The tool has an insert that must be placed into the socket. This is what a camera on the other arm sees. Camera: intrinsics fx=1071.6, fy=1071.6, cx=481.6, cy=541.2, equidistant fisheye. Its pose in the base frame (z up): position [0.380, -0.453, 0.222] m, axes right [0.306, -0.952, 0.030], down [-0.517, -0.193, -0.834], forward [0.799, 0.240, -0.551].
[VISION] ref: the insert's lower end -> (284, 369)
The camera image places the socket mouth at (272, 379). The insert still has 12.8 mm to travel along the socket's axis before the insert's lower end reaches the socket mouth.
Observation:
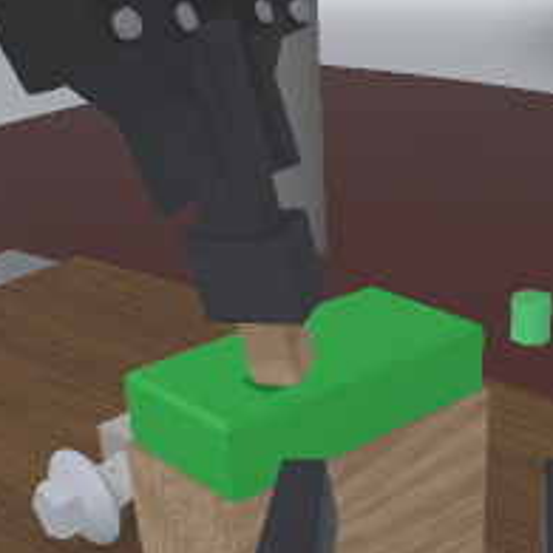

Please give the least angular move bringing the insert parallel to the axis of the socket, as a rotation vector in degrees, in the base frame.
[5, 13, 0]

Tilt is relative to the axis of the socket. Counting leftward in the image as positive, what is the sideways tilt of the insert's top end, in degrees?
10.7°

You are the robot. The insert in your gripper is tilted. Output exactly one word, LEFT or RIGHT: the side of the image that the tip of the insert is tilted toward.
RIGHT

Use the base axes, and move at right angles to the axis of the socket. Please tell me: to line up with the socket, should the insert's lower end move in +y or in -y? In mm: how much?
+y, 13.7 mm

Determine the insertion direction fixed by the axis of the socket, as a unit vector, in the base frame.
[0.00, 0.00, -1.00]

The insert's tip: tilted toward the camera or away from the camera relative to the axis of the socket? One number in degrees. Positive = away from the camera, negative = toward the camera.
9.3

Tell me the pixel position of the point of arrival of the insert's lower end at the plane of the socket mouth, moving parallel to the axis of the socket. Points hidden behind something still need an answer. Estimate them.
(288, 429)

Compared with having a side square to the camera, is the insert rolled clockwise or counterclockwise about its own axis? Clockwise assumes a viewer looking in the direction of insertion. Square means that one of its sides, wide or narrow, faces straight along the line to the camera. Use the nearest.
Clockwise

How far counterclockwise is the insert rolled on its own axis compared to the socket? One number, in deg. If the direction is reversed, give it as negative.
24.8

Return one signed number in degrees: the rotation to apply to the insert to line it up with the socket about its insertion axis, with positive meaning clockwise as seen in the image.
24.8

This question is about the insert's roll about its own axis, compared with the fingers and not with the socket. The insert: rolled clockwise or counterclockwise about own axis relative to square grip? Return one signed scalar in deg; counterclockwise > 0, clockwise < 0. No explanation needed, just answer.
-1.1

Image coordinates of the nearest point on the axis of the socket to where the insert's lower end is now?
(269, 324)

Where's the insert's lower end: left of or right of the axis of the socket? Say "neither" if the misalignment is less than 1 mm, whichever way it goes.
Right

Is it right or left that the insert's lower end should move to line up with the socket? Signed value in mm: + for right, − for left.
-2.5

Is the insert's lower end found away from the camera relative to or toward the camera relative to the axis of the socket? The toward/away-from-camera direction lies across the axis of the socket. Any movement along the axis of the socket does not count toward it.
Toward

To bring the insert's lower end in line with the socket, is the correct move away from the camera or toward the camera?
Away

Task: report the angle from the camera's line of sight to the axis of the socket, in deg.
65.5°
